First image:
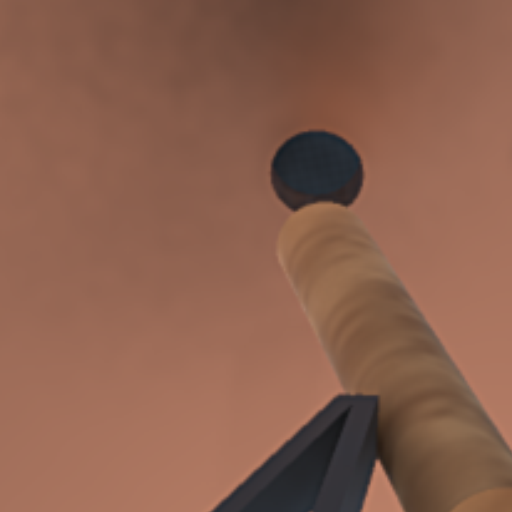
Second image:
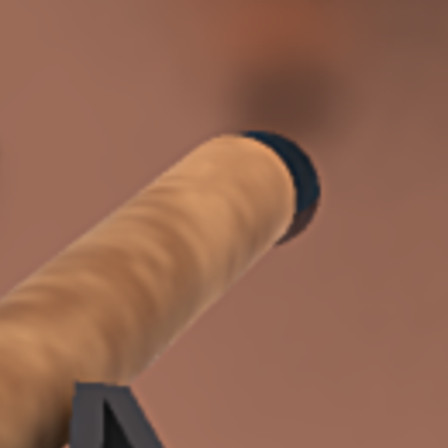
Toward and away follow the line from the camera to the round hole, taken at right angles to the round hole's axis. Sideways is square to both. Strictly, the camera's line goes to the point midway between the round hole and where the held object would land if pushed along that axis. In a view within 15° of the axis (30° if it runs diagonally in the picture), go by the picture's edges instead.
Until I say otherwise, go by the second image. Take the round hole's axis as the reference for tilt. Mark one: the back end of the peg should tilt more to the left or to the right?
right

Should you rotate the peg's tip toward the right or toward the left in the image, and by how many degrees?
Toward the left, 8.8°

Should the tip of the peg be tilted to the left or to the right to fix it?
The tip should be tilted to the left.

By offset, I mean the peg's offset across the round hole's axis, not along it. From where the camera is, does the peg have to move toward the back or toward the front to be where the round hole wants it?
back

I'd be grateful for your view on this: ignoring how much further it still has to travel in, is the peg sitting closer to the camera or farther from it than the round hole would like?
closer

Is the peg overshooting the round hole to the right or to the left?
left
